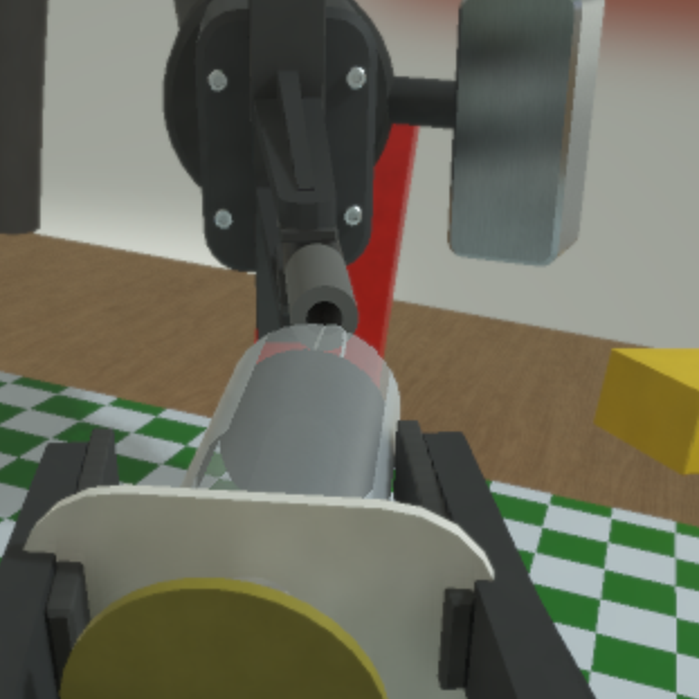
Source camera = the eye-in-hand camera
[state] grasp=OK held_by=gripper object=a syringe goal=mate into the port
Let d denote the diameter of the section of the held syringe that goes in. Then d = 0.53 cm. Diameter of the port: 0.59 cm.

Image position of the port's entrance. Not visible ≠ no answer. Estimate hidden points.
(324, 319)
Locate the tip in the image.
(332, 338)
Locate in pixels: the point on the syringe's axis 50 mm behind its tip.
(284, 508)
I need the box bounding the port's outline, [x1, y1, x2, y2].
[306, 301, 342, 336]
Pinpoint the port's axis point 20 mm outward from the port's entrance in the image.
(333, 368)
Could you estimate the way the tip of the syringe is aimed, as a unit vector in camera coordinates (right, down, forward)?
[0.15, -0.52, 0.84]
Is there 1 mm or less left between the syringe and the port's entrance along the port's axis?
no
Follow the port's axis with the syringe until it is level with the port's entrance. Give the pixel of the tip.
(325, 300)
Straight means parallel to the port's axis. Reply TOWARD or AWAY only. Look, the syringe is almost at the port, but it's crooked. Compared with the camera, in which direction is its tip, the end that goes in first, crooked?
AWAY
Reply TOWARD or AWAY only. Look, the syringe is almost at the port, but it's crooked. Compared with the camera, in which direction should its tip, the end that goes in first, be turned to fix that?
TOWARD
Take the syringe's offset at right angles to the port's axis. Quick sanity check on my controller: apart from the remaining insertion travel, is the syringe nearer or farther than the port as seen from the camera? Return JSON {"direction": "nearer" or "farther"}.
{"direction": "nearer"}
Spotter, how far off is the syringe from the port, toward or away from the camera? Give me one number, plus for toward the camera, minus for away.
+3.0 mm
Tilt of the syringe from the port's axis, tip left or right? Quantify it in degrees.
right, 9.9°
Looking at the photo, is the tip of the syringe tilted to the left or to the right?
To the right.
